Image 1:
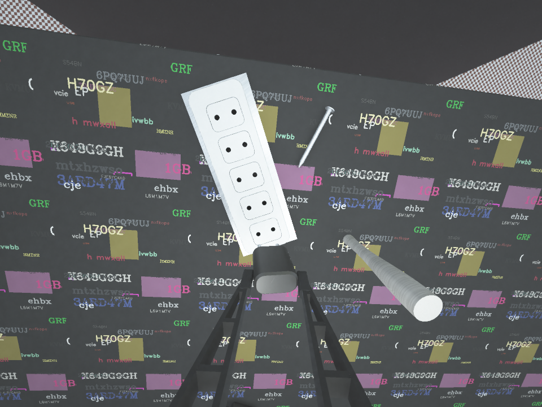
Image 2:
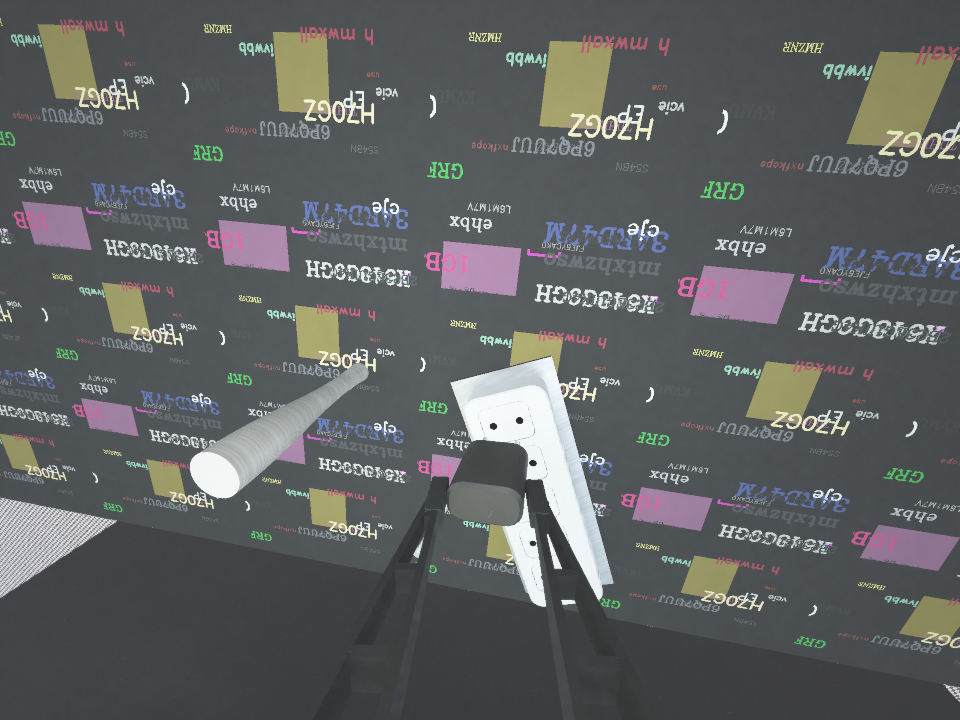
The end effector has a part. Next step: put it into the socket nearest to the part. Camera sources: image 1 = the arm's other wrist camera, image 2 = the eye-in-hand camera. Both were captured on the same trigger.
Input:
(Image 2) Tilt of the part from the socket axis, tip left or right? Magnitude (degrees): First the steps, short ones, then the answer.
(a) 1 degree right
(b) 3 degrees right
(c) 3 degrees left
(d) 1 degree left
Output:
Tip at [501, 441]
50 mm back along its center line: [487, 490]
If it were straight, that would be at [492, 496]
The difference has a component of 5.8 px left
At about 2.13 px/mm, that's 5.8 / 2.13 = 2.7 mm
Its tail end leans asin(2.7 / 50) = 3° that way, so its tip points right
=> b

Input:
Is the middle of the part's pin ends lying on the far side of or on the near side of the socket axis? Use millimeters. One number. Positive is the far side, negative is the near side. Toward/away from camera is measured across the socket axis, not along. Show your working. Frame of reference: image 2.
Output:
Image 2: tip at [501, 441], socket at [506, 423]
Image 1: tip at [268, 245], socket at [265, 231]
Let g be the gap along the axis, d the offset away from image 2's camera, and s the offset to the right in image 2
s ≈ -1.8 mm
In image 2 it looks 11.2 mm out along the axis: 0.47 g + 0.88 d + 0.01 s = 11.2
In image 1 it looks 14.7 mm out along the axis: 0.35 g - 0.91 d - 0.2 s = 14.7
Solving: g = 31.0 mm, d = -3.8 mm
=> -3.8

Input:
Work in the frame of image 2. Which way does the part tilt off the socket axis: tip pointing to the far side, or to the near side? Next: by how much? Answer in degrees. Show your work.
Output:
If it were straight, the part would be seen about 31° from end-on
It's seen about 28° from end-on
Its tail end leans 31 - 28 = 3° to the near side, so its tip points to the far side
=> 3 degrees to the far side

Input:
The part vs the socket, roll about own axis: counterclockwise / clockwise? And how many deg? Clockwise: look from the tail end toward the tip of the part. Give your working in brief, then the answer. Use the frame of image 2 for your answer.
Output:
Across its tip, its midline runs from [482, 439] to [520, 443]
Matched to the socket, that would run from [483, 445] to [519, 437]
So it's rolled about 18° clockwise
=> 18 degrees clockwise

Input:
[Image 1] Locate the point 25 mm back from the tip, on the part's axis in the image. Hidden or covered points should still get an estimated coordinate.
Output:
[271, 258]

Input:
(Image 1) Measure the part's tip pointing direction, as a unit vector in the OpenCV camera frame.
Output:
[-0.12, -0.28, 0.95]

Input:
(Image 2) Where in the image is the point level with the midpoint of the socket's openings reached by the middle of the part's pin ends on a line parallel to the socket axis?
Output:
[504, 418]

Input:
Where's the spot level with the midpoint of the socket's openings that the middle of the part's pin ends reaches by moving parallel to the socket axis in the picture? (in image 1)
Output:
[266, 234]
